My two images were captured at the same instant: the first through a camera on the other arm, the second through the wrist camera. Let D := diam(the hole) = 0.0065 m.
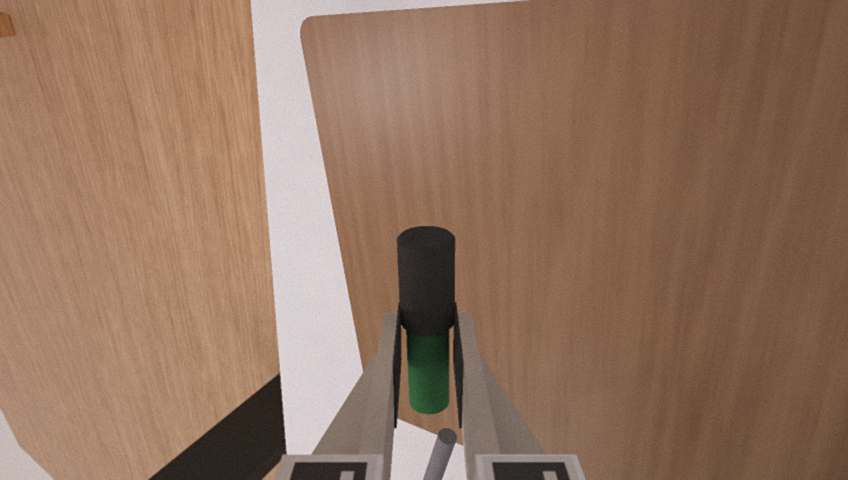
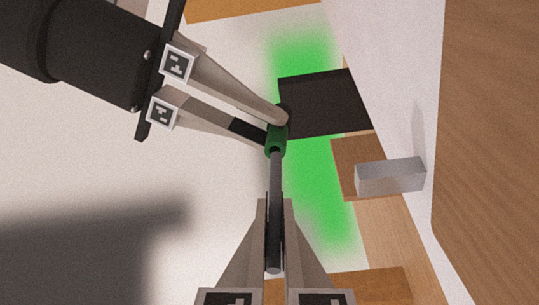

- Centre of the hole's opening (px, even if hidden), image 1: (429,400)
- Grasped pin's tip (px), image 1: (447,436)
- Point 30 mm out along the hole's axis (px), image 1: (430,476)
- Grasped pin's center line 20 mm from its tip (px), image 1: (433,475)
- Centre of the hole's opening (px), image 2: (274,151)
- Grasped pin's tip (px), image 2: (276,155)
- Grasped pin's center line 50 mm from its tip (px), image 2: (274,244)
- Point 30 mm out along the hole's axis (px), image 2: (269,182)
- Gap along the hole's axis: 13.1 mm
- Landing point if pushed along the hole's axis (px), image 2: (278,143)
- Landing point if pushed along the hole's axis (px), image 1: (447,401)
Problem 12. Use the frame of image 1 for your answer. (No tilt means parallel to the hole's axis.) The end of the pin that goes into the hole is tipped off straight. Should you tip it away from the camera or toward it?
away
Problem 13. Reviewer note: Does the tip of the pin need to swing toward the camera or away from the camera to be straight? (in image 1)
The tip needs to swing 9° away from the camera.
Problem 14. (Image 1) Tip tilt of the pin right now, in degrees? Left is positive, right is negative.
-13°
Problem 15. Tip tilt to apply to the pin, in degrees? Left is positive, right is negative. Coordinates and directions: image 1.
+13°
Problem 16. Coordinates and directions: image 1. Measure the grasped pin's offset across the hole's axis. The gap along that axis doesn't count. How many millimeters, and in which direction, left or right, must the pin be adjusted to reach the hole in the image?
5.3 mm, left
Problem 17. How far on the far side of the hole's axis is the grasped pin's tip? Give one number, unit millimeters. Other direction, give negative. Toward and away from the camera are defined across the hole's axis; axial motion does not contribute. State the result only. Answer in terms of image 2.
-5.3
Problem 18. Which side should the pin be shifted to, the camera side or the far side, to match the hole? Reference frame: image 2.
The far side, 5.3 mm.
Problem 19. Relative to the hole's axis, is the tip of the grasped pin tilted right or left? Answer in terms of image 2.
Left
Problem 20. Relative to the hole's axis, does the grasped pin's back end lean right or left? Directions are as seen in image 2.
Right
